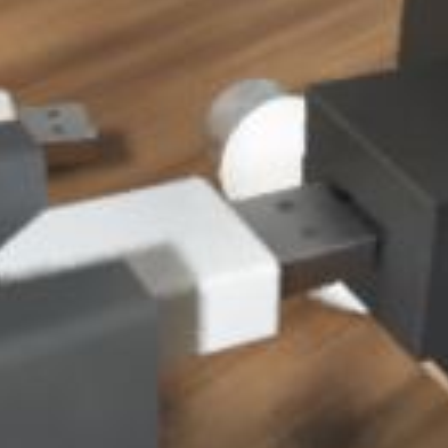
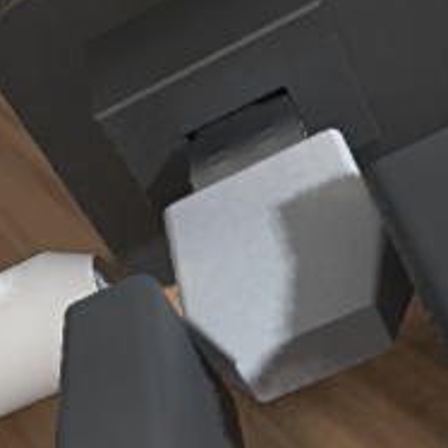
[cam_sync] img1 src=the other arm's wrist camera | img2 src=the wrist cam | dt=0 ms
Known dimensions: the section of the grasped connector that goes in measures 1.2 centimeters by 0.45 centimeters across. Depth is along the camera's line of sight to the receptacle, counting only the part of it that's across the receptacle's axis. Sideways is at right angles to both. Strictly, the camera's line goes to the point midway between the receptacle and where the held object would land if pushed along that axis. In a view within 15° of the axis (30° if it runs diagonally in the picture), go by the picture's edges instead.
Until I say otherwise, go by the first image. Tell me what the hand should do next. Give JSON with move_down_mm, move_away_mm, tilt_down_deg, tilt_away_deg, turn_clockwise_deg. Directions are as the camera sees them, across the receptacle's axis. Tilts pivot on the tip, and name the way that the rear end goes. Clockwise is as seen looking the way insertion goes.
{"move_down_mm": -0.1, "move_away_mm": -0.1, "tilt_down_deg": 0, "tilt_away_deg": 0, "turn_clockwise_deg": 0}
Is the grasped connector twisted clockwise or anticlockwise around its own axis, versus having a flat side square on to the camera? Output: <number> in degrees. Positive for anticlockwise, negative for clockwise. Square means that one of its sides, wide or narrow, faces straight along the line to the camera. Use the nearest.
-36
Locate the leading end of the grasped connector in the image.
(347, 226)
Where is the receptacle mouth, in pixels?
(357, 223)
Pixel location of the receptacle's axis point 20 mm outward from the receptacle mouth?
(175, 267)
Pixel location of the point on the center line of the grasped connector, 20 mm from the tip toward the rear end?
(164, 271)
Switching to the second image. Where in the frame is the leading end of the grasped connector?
(241, 135)
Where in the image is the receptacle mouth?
(239, 129)
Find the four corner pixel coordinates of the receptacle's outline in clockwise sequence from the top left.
(177, 138), (285, 84), (302, 120), (197, 171)
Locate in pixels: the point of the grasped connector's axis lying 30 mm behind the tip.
(302, 318)
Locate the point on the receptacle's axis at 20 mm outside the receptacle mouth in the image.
(275, 237)
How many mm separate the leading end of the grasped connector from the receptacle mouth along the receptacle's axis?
1.2 mm
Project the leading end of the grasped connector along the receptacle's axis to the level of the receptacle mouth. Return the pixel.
(239, 129)
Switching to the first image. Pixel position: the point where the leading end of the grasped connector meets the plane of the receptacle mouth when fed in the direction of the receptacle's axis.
(357, 224)
